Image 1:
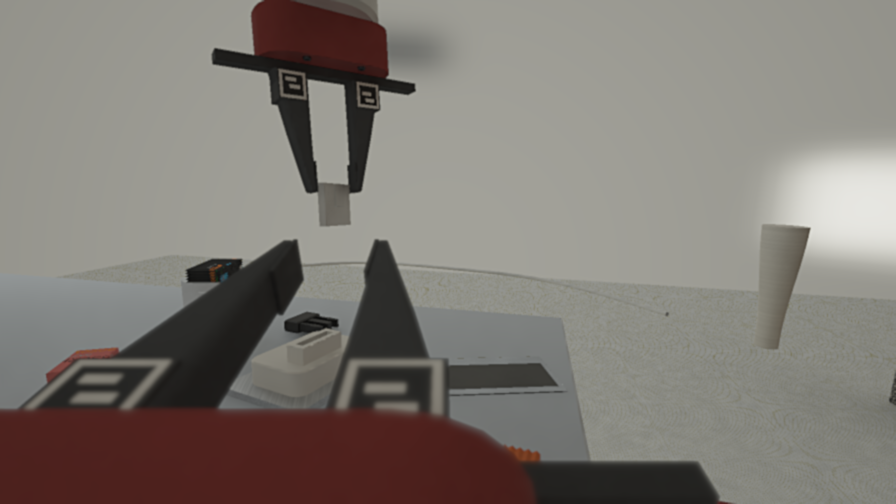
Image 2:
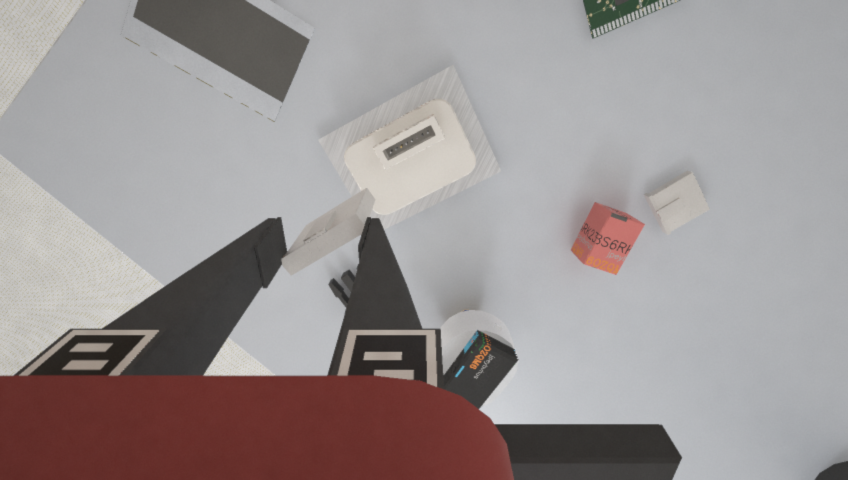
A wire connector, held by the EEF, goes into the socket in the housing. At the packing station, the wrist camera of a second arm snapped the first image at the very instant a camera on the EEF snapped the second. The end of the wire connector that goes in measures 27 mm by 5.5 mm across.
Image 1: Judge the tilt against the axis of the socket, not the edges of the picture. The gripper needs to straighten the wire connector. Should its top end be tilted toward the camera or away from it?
toward
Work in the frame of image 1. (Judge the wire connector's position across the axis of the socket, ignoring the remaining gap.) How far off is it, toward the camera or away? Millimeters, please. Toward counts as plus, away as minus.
-22.8 mm
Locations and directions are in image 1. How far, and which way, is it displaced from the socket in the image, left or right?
14.8 mm right
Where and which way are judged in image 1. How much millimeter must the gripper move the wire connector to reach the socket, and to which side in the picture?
14.8 mm to the left
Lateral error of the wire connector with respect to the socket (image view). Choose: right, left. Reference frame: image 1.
Right
